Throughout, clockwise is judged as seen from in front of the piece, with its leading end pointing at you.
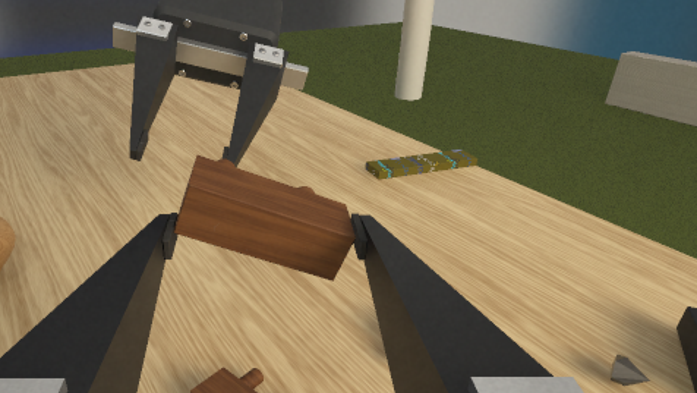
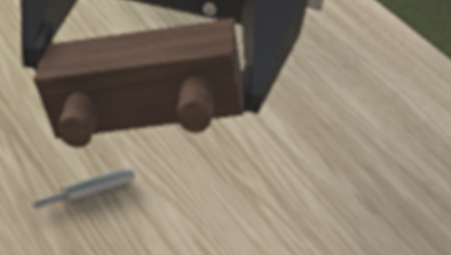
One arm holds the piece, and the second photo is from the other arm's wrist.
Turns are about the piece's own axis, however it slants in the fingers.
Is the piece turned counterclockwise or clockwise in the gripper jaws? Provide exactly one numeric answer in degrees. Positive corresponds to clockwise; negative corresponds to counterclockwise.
-19.8
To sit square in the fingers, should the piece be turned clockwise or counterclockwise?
Clockwise
